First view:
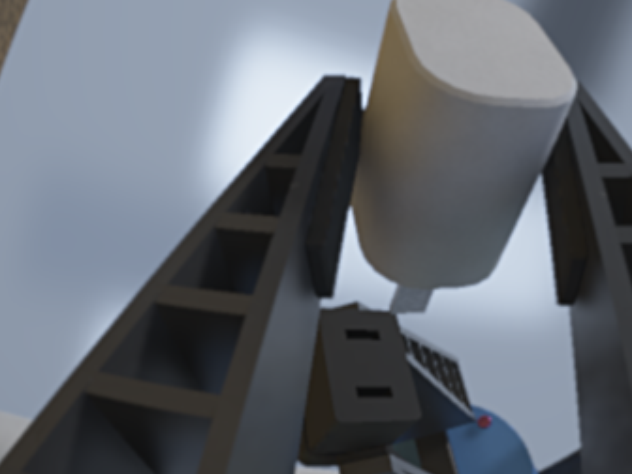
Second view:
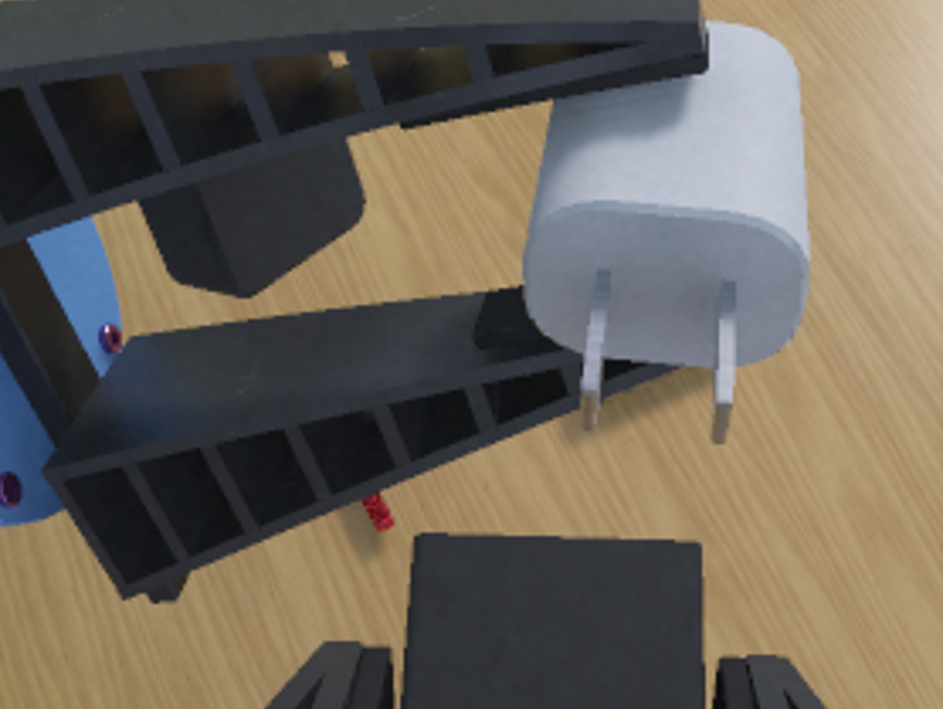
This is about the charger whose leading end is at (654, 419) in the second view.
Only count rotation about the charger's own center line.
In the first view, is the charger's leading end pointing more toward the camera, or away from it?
Away
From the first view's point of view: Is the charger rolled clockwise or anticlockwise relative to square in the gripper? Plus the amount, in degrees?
Anticlockwise, 16 degrees
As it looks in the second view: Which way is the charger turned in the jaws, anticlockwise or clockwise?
Clockwise
